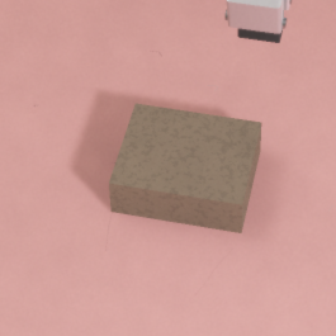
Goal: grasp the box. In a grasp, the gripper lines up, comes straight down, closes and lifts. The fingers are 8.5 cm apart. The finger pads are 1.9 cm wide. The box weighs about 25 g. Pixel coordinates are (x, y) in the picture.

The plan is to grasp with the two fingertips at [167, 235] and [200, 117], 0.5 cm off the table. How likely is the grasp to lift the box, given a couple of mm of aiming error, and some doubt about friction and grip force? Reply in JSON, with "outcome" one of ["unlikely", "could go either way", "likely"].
{"outcome": "likely"}
